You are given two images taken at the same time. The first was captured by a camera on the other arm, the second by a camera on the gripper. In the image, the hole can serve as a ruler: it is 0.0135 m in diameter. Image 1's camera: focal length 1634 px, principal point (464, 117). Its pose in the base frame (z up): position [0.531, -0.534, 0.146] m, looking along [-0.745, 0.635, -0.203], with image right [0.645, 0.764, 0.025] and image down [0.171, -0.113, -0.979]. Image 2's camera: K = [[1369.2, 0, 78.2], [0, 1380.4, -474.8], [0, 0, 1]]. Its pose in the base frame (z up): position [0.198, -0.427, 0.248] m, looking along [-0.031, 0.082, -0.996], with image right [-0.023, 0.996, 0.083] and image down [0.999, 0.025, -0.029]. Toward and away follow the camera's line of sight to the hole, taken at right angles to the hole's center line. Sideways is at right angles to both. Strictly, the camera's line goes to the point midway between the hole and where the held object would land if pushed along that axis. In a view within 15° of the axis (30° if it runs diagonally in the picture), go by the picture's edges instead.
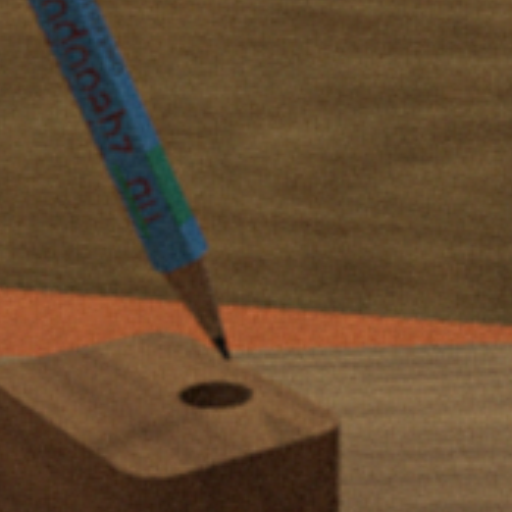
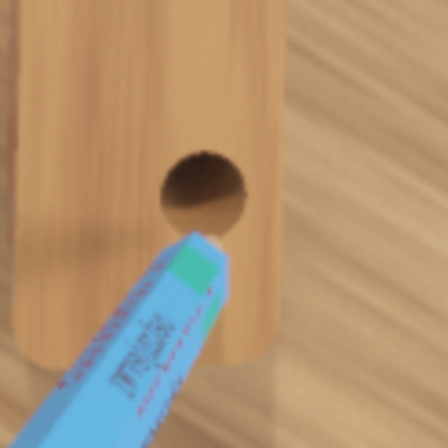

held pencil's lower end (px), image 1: (228, 359)
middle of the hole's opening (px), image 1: (215, 395)
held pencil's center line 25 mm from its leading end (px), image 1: (170, 234)
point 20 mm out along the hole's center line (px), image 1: (214, 287)
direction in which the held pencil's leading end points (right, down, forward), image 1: [0.37, 0.90, 0.23]
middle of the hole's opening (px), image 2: (203, 195)
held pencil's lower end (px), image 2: (217, 238)
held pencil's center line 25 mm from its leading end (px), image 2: (188, 282)
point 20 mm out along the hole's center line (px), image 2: (228, 261)
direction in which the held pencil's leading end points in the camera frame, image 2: [0.25, 0.25, 0.94]
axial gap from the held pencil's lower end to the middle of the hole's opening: 7.4 mm
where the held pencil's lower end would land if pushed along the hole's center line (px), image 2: (208, 215)
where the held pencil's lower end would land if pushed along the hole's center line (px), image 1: (228, 398)

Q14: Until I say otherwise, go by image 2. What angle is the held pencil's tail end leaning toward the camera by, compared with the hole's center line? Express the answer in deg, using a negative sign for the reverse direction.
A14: 19

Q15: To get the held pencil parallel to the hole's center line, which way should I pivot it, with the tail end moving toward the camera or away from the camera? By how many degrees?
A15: away, 19°

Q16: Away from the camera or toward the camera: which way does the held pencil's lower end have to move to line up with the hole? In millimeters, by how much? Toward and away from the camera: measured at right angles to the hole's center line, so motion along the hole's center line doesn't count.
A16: toward, 3.0 mm

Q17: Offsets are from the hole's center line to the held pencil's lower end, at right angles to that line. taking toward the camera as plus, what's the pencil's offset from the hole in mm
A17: -3.0 mm

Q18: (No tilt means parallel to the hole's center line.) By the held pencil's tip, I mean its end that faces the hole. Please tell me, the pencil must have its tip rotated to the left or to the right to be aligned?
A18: To the left.

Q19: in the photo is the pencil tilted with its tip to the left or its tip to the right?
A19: right
